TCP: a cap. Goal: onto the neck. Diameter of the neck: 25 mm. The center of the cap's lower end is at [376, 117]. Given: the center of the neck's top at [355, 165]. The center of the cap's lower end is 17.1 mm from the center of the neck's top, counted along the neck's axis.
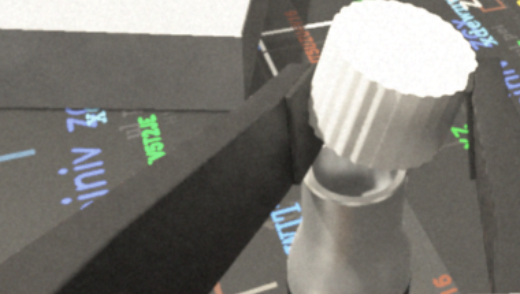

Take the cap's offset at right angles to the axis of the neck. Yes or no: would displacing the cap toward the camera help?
No
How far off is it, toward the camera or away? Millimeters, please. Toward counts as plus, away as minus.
+2.5 mm
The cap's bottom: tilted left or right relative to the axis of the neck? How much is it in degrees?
14° left
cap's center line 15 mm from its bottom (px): [397, 67]
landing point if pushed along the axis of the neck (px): [373, 173]
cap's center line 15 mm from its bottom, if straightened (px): [380, 64]
